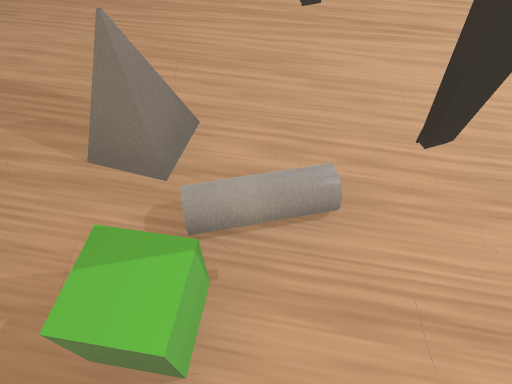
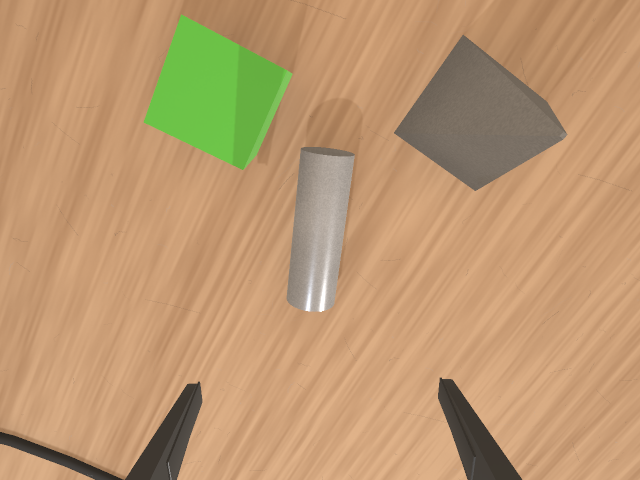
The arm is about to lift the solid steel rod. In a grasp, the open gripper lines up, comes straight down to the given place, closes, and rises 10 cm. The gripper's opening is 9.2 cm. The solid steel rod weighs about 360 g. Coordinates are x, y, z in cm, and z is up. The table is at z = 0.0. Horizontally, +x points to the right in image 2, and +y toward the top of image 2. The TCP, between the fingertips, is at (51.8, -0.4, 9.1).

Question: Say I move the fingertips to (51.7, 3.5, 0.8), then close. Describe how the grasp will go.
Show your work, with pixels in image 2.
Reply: Open fingertips: (230, 229) and (401, 227)
Their height above the table: 0.8 cm
Way in: clear.
The fingers overlap it by 1.9 cm from their tips.
Width at the pads: 2.7 cm
Once gripped, the pads press on it about 5° from head-on.
Weight: about 360 g
Center of mass: (318, 230), 0.1 cm horizontally from the middle of where it's gripped
The pads can hold that.
Answer: It's held firmly, and lifts cleanly.
